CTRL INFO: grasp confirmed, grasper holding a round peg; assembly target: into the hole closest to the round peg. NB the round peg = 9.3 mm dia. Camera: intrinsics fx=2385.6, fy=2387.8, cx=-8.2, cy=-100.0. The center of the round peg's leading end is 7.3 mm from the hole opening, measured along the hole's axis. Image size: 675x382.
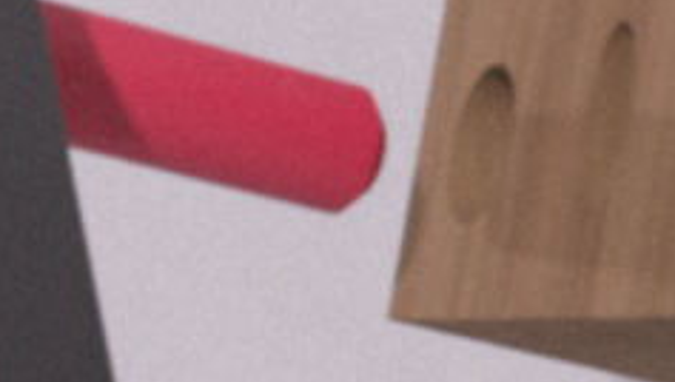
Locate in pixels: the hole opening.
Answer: (480, 143)
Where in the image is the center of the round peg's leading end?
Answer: (364, 154)
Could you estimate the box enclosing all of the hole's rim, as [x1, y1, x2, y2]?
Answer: [447, 63, 514, 224]
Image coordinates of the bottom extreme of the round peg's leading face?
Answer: (353, 197)
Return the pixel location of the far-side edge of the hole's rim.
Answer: (453, 137)
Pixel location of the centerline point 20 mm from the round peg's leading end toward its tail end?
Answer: (106, 86)
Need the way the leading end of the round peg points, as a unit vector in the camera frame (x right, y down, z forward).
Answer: [0.92, 0.26, 0.30]
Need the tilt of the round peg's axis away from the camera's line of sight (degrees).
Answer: 62 deg
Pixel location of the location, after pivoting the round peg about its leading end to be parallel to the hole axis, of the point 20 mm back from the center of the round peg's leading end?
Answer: (90, 86)
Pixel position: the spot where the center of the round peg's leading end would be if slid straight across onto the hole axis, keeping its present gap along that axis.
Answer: (381, 118)
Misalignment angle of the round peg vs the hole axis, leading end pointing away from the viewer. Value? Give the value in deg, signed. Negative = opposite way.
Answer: +10
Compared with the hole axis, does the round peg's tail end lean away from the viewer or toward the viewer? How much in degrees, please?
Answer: toward, 10 deg
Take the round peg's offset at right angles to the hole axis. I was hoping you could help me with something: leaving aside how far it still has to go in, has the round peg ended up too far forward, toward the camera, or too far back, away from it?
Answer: back
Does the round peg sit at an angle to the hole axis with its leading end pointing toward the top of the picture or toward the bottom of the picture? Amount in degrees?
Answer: down, 1 deg
